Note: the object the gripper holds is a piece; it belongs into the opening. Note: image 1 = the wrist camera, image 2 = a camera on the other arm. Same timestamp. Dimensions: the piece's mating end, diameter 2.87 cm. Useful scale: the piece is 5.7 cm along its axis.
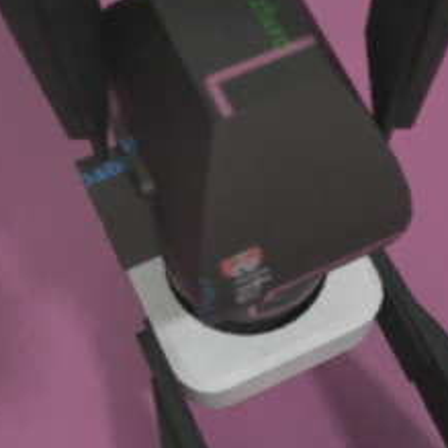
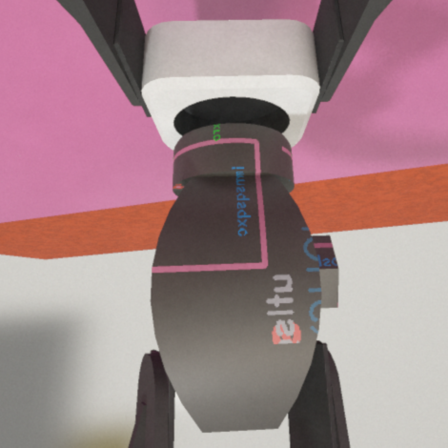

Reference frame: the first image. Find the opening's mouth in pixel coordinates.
[246, 255]

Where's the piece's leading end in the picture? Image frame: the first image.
[246, 242]

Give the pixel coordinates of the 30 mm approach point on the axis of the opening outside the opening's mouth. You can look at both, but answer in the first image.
[243, 176]

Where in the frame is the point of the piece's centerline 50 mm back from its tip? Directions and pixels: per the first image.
[239, 70]

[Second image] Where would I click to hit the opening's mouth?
[232, 125]

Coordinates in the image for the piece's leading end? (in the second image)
[232, 147]

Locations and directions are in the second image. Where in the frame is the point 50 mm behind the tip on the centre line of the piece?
[238, 375]

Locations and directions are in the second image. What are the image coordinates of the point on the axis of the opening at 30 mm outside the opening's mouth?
[235, 245]

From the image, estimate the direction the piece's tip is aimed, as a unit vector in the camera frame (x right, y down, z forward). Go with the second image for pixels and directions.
[-0.04, -0.94, 0.34]

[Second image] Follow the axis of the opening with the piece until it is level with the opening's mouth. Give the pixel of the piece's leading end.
[232, 125]

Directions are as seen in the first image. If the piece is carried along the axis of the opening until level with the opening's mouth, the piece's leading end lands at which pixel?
[246, 255]
